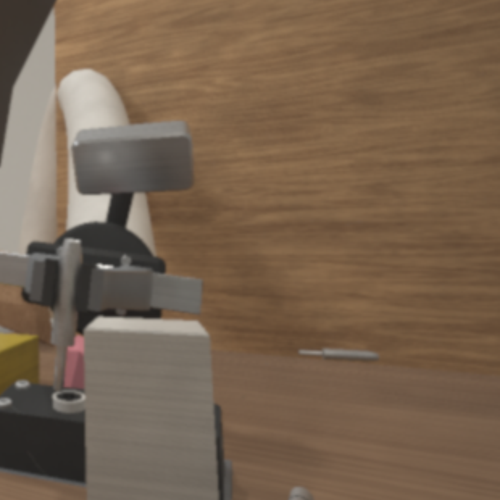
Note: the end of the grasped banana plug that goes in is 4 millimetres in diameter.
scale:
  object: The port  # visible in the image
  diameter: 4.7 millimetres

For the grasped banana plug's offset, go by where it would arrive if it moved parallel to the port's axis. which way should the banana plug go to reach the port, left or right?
right

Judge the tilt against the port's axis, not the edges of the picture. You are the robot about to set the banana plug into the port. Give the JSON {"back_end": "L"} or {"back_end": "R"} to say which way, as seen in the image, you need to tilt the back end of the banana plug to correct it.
{"back_end": "L"}

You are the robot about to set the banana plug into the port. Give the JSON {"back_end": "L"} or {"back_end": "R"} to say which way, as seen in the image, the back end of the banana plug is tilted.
{"back_end": "R"}
